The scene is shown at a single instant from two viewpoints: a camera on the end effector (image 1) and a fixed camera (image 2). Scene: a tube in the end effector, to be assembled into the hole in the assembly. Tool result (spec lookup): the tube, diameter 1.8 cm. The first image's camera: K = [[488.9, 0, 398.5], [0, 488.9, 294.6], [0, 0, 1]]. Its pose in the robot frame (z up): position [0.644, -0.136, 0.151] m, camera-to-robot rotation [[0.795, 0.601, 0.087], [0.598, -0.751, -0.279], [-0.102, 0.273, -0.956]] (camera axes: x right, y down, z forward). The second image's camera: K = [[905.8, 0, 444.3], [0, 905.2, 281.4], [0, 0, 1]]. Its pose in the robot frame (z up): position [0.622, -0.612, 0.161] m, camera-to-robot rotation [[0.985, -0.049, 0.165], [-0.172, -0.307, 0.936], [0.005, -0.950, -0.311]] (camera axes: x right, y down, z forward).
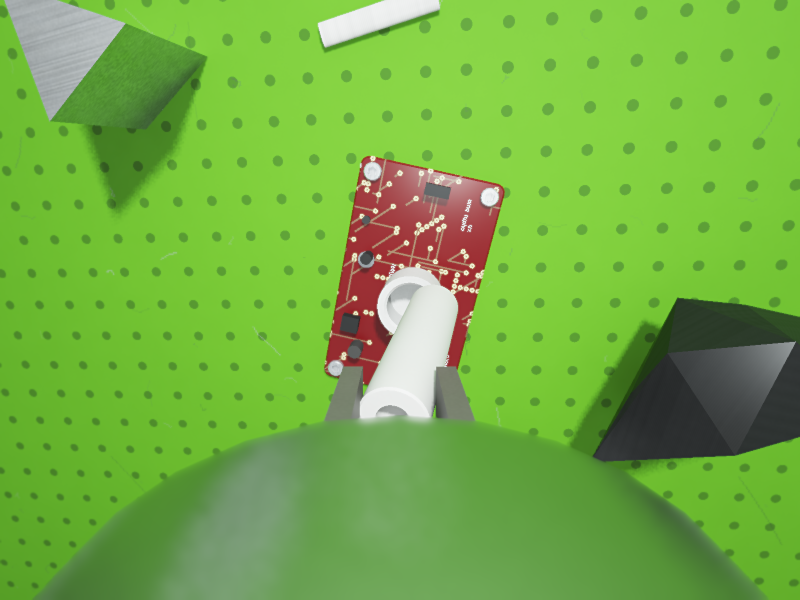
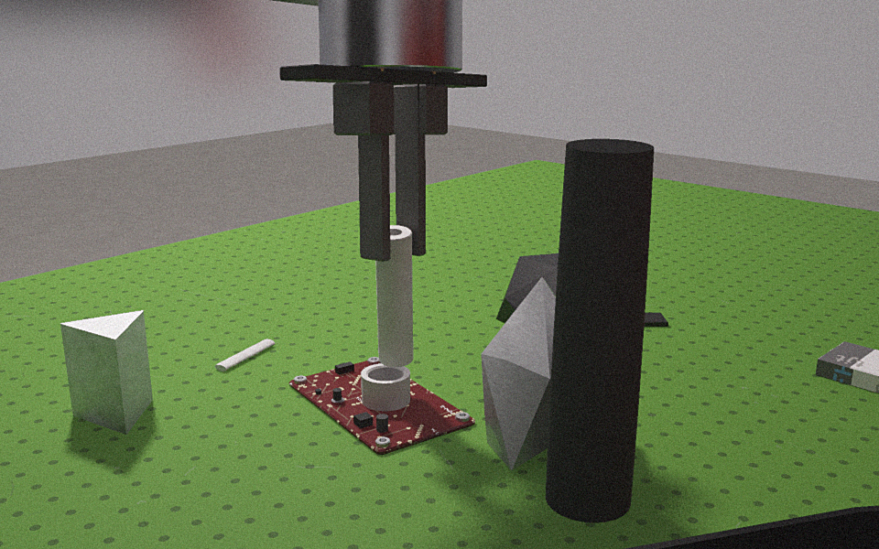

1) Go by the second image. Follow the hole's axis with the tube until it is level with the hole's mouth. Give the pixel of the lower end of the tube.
(396, 366)

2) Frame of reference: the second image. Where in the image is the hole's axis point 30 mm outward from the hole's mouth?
(384, 317)

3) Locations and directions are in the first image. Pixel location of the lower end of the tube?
(433, 307)

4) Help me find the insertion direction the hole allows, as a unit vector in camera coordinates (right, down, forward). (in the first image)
[0.10, -0.27, 0.96]

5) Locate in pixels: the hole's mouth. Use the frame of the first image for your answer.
(409, 307)

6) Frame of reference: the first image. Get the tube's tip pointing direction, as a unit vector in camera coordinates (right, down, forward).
[0.20, -0.36, 0.91]

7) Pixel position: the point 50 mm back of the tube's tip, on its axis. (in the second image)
(394, 270)

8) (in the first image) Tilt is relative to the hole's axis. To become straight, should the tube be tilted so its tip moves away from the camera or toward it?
It should be tilted so its tip moves away from the camera.

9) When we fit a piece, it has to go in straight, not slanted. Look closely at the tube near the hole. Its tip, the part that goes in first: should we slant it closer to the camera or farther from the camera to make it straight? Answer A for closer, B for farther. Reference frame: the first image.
B

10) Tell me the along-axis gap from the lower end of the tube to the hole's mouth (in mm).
4.7 mm

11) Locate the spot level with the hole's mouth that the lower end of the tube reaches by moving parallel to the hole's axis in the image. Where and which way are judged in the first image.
(434, 303)

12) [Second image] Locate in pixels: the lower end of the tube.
(395, 358)

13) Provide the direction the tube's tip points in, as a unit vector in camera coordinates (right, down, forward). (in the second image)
[-0.01, 0.90, 0.44]

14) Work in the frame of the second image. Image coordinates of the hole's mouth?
(385, 373)

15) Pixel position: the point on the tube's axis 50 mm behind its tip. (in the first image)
(408, 376)

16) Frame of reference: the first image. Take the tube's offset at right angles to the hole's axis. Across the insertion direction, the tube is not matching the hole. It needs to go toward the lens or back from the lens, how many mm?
Back from the lens, 3.6 mm.

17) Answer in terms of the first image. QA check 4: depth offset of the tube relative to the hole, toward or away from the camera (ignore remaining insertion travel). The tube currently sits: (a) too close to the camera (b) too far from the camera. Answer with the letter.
a

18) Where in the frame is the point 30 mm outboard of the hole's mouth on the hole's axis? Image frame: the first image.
(402, 335)

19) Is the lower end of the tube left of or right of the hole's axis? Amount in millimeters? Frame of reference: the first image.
right, 8.8 mm
